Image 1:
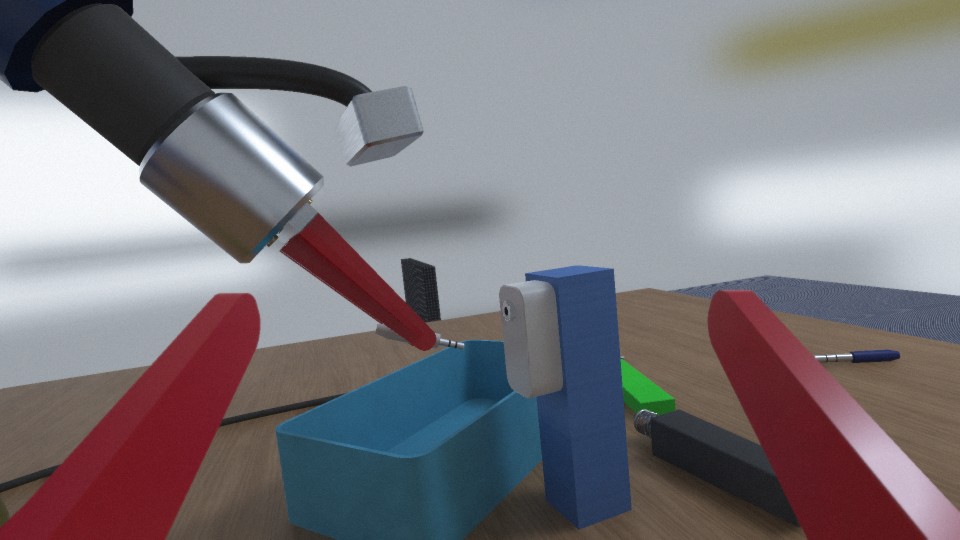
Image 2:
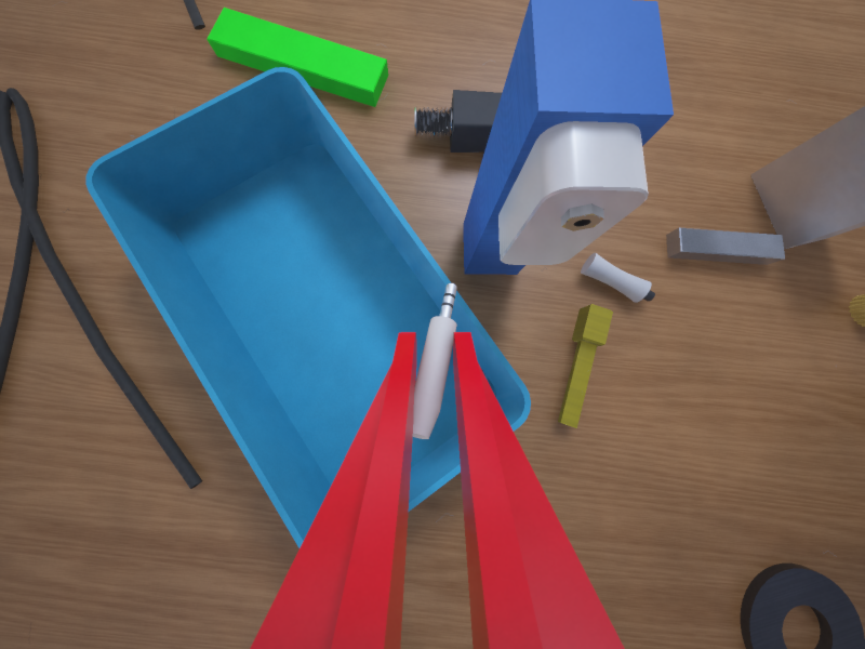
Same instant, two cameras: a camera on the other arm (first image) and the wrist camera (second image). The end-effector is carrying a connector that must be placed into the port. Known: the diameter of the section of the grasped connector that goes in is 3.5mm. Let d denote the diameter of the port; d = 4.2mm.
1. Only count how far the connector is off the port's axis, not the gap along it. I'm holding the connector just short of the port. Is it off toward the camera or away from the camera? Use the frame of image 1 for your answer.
It's off away from the camera.
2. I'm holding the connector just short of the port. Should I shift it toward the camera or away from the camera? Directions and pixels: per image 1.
I should shift it toward the camera.
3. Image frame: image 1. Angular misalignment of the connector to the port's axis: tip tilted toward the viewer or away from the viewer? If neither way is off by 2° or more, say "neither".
toward
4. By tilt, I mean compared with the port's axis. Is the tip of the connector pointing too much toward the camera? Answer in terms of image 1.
Yes
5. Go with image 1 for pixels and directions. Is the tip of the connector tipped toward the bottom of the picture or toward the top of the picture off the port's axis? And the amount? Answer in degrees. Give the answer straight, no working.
down, 22.3°
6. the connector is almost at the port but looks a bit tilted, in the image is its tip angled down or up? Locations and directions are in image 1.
its tip is angled down.
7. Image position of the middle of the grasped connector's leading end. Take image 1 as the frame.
(464, 346)
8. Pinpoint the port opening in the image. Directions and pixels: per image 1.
(506, 311)
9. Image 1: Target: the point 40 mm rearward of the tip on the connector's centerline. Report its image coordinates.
(389, 331)
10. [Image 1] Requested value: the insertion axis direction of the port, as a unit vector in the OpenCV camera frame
[0.91, -0.13, 0.38]
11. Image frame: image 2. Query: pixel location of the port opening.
(582, 222)
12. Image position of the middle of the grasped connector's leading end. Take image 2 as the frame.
(451, 285)
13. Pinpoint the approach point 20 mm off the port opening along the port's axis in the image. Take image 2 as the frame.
(588, 297)
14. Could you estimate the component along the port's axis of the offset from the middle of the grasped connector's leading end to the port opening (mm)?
11 mm
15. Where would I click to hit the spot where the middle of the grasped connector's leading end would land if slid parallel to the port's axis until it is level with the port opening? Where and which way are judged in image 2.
(451, 251)
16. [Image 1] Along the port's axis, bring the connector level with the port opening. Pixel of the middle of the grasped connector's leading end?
(483, 342)
